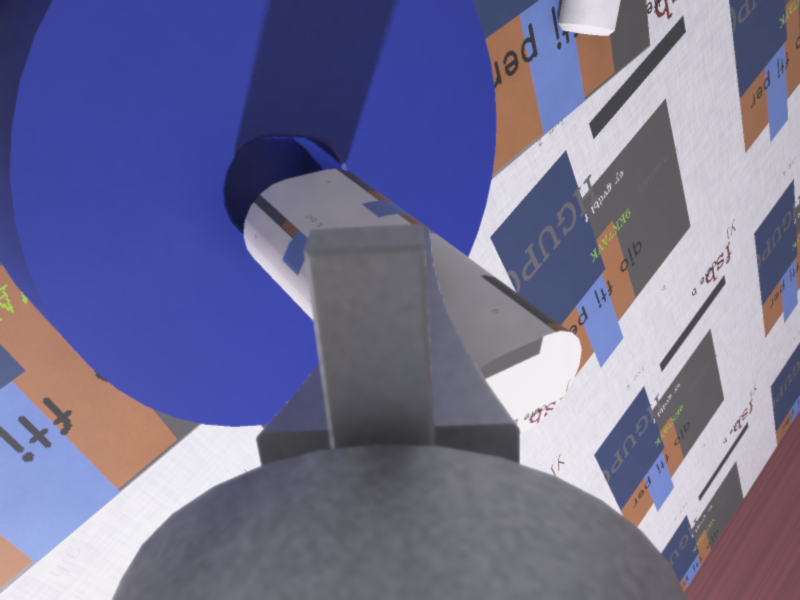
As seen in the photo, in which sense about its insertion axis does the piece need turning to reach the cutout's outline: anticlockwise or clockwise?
clockwise
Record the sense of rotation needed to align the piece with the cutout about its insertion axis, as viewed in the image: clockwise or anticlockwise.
clockwise
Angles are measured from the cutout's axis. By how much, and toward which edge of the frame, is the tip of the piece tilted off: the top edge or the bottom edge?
12° toward the top edge
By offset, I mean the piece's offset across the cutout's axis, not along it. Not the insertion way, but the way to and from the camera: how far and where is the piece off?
0.7 mm too close to the camera
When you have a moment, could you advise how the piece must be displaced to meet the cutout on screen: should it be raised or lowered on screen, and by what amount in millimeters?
Raised, 6.1 mm
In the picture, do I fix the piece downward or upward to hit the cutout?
Fix it upward in the picture.
